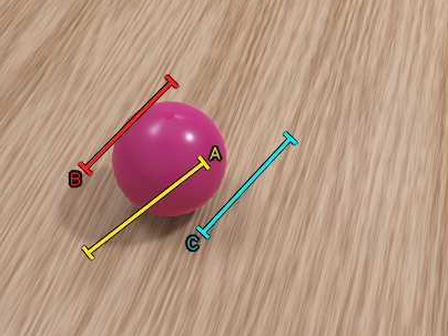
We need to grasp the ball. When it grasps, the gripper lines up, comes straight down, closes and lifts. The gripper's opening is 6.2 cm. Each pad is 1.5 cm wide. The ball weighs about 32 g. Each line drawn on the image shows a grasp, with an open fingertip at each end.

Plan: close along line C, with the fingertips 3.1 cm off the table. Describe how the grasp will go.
The fingers miss it, and close on air.
